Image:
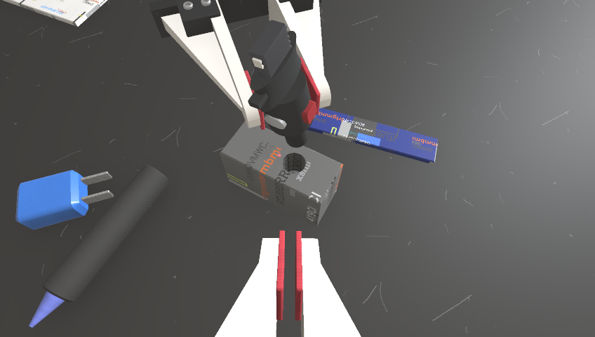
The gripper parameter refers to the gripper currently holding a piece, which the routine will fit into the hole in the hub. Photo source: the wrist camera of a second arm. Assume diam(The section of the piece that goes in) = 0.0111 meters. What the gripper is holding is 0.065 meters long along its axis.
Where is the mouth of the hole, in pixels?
x=294, y=162
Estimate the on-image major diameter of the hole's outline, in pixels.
24
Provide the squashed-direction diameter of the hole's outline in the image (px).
20
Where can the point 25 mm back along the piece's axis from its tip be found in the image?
x=288, y=109
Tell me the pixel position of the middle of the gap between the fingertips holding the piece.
x=290, y=112
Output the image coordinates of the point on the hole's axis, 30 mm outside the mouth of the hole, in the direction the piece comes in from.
x=294, y=129
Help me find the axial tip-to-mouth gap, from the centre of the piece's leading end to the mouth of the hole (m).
0.0150
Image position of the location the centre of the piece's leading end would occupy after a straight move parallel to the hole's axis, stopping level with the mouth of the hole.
x=296, y=154
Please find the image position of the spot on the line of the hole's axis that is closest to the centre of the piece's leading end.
x=294, y=147
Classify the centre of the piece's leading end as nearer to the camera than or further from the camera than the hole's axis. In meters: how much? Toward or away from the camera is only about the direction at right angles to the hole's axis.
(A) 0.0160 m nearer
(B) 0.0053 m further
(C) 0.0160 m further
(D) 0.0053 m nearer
B
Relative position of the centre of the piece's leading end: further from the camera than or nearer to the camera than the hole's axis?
Further
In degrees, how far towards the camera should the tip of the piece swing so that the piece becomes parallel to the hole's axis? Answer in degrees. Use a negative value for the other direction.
5
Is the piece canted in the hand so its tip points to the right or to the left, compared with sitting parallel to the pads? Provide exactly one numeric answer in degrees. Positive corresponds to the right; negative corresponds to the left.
10
